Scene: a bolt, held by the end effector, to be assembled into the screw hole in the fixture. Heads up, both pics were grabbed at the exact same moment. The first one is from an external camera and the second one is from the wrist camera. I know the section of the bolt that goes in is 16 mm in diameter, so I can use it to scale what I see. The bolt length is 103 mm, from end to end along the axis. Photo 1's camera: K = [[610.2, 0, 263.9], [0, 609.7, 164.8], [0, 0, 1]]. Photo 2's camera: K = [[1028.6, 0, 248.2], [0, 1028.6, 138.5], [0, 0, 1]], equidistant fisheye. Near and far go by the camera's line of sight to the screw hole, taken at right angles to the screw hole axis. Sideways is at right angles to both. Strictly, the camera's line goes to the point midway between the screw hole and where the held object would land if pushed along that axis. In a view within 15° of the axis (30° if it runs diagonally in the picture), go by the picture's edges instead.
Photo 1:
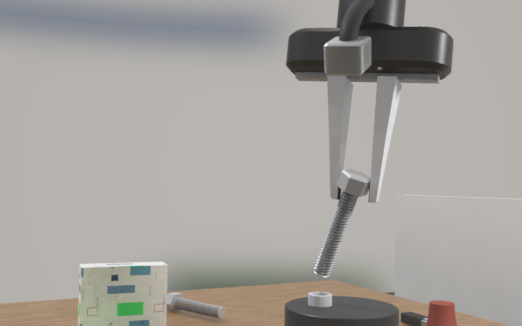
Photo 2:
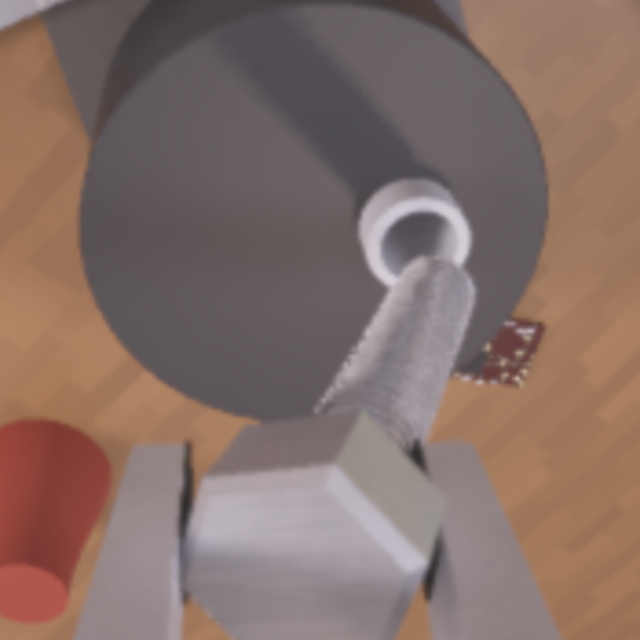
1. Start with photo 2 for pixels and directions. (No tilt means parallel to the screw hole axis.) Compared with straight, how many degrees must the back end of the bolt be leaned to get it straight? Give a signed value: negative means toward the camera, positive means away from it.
+21°
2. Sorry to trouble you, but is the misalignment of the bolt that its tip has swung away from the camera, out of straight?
Yes
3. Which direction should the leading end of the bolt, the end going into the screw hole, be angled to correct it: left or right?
left
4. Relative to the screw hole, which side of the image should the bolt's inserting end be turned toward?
Left
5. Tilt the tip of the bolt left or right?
Left
